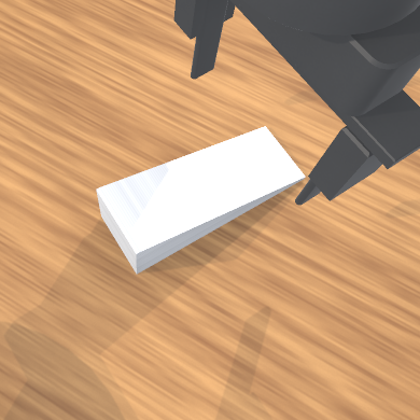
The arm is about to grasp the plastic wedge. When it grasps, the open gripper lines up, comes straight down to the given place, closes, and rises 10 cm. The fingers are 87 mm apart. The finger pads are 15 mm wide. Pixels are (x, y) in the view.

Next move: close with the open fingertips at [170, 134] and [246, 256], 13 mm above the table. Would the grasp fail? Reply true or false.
false
